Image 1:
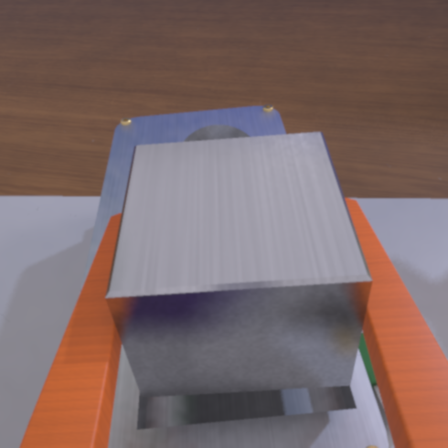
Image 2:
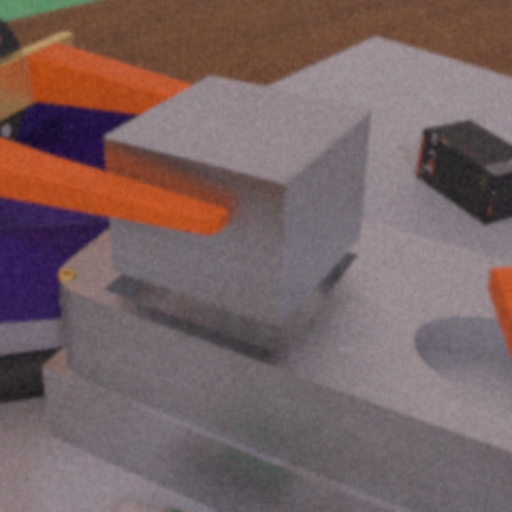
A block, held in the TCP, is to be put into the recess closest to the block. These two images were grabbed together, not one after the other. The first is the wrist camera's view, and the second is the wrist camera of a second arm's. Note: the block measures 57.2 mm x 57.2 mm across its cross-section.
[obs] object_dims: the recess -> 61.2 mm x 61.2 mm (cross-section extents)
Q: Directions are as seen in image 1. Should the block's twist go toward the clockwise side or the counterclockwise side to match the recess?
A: counterclockwise
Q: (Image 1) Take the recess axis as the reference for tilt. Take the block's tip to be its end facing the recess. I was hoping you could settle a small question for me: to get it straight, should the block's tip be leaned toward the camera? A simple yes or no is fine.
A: Yes
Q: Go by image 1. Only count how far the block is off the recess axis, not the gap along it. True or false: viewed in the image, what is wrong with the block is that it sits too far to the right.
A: True
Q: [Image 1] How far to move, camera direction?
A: 2.1 mm toward the camera.
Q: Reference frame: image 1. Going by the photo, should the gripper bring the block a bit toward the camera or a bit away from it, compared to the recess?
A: A bit toward the camera, 2.1 mm.
